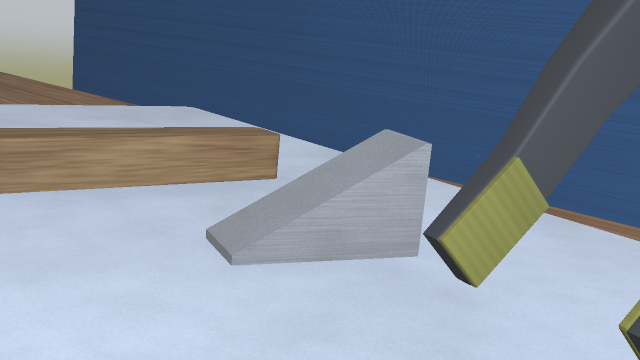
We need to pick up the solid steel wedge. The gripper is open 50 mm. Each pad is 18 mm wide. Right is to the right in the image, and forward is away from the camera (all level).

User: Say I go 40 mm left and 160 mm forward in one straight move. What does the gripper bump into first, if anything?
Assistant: The solid steel wedge
